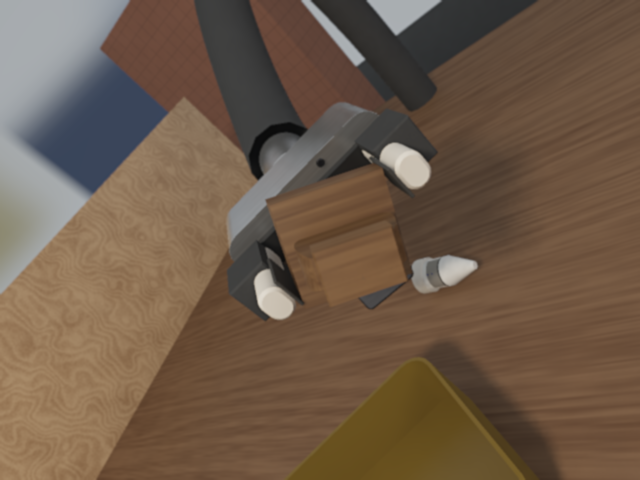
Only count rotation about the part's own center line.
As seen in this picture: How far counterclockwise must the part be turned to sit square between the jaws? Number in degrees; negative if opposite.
27
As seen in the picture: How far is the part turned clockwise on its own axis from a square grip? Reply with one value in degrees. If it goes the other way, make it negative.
27
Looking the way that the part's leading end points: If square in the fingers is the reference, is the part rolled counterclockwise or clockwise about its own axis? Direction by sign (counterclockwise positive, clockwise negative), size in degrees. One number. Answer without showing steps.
27
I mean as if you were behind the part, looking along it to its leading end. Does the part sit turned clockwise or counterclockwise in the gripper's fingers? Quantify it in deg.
counterclockwise, 27 degrees
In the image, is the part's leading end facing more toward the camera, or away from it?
toward
